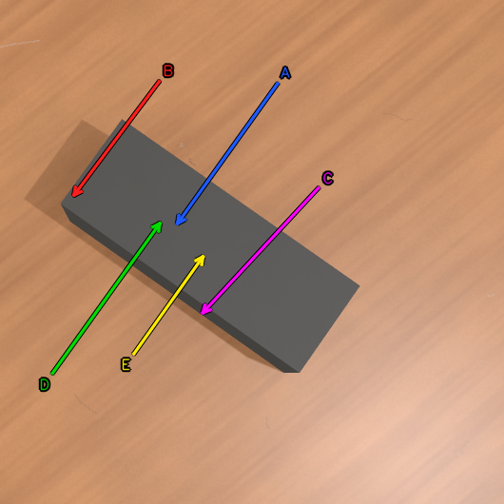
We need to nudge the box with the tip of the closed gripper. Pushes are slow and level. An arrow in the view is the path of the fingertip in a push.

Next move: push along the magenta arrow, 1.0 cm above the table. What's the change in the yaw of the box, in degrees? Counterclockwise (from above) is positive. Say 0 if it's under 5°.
-51
